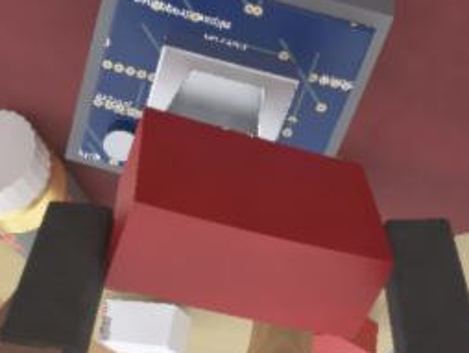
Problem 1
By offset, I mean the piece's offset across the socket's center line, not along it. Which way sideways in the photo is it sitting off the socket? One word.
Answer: right
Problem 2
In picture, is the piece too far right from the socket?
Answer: Yes
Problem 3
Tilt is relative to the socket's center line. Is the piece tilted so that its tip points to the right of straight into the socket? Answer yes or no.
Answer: no
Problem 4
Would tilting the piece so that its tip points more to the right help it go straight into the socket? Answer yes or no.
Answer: yes
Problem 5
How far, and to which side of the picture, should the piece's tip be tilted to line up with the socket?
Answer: 4° to the right
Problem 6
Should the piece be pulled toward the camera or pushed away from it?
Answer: pulled
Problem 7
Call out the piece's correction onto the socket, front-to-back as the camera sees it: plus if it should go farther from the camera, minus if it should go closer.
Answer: -2.4 mm
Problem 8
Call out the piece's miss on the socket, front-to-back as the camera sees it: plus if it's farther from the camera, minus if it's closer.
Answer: +2.4 mm
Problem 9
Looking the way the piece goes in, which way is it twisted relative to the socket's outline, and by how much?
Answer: Clockwise, 3°
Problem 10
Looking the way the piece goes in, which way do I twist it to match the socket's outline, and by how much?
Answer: Counterclockwise, 3°
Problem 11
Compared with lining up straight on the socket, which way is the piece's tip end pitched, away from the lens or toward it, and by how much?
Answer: Away from the lens, 5°
